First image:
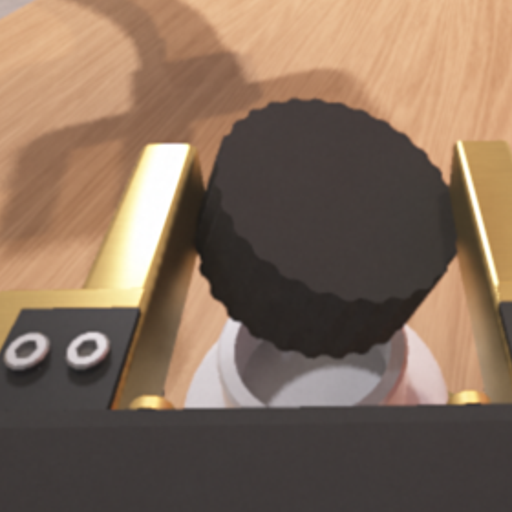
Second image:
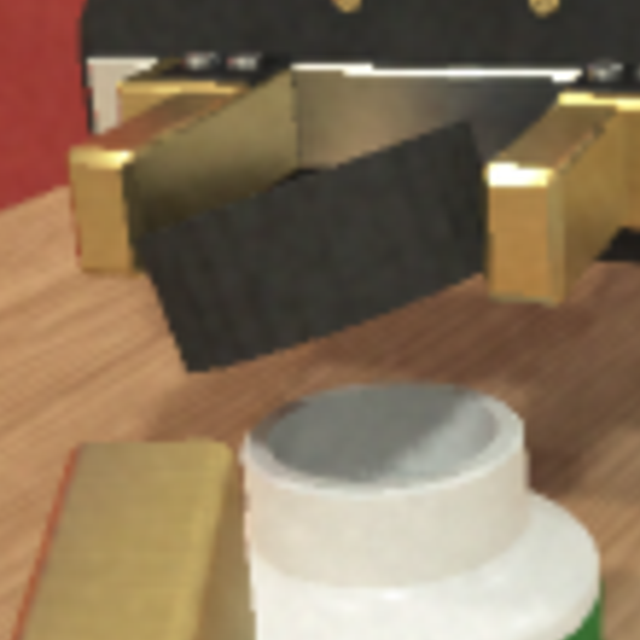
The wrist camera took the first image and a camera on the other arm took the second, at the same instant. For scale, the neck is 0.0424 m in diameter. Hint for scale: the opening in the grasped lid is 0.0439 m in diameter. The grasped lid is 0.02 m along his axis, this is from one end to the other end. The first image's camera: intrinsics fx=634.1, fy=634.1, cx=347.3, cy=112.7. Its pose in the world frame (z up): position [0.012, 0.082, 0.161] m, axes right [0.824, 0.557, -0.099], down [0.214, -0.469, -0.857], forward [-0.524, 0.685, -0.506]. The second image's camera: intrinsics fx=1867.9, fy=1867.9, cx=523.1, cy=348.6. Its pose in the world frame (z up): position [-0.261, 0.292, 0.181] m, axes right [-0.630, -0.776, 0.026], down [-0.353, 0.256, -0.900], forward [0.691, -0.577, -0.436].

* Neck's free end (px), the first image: [312, 341]
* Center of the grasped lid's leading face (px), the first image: [311, 246]
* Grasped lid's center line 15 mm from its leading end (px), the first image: [335, 202]
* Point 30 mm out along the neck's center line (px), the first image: [306, 245]
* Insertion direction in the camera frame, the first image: [0.01, 0.83, 0.56]
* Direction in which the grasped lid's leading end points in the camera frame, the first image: [-0.34, 0.71, 0.62]
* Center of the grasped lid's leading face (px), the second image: [351, 310]
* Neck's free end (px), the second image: [383, 432]
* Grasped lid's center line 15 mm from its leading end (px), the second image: [314, 211]
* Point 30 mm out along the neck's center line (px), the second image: [369, 242]
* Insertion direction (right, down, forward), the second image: [0.04, 0.93, 0.36]
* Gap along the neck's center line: 22.1 mm
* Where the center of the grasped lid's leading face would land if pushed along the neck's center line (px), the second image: [362, 451]
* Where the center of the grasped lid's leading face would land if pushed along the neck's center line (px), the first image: [316, 315]
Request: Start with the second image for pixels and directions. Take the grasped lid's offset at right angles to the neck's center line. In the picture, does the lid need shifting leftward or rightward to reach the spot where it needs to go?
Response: It needs shifting rightward.
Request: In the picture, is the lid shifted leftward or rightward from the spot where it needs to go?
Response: It's shifted leftward.
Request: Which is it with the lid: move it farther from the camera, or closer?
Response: Move it farther from the camera, 6.5 mm.
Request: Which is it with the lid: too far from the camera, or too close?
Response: Too close to the camera, 6.5 mm.
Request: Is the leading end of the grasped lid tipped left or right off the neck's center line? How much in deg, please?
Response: Right, 16°
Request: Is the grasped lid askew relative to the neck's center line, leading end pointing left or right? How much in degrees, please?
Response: Right, 16°
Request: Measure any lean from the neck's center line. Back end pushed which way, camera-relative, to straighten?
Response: Toward the camera.
